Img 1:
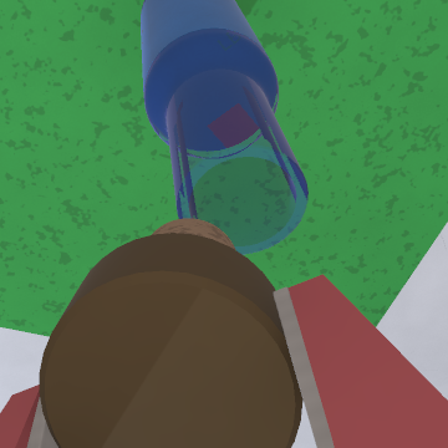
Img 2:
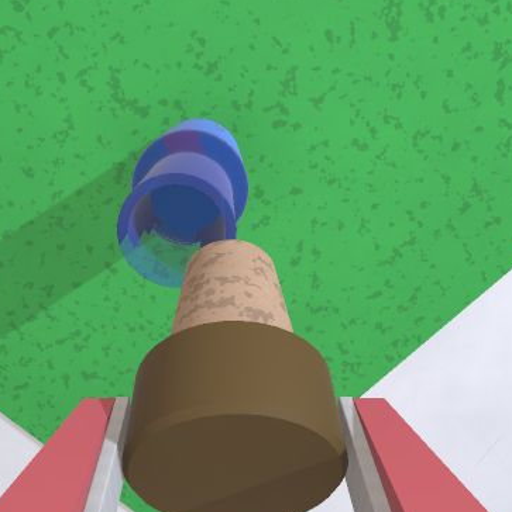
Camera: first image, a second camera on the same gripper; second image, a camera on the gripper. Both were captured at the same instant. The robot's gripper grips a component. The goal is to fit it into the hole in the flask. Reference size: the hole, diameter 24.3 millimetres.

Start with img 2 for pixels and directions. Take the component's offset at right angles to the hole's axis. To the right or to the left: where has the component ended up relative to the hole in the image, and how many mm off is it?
To the right, 13.4 mm
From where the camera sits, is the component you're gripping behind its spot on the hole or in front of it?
Behind
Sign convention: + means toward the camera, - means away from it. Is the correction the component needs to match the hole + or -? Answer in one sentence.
The correction is +.
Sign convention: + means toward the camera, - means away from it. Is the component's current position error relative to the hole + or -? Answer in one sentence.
The error is -.
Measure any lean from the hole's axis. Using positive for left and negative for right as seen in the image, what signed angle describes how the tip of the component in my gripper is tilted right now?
2°
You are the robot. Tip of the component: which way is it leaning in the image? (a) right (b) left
b
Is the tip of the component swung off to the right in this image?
No.
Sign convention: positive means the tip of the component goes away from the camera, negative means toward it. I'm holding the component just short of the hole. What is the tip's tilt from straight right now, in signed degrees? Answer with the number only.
-20
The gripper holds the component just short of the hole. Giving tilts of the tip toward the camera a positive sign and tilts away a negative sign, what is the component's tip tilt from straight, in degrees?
+20°
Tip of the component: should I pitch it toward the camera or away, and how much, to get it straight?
Away, 20°
